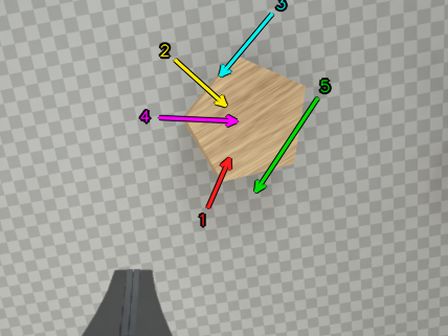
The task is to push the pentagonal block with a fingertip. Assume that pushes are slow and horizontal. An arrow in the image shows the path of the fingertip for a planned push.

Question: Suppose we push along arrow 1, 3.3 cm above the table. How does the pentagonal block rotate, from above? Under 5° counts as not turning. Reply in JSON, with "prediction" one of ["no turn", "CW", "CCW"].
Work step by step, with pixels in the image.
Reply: The push goes from [208, 207] to [229, 159].
In the image, it goes mostly up.
The center of mass is at [242, 122].
The push's line passes through the center of mass.
Pushing up, through the center of mass, slides it with almost no turn.
Answer: {"prediction": "no turn"}
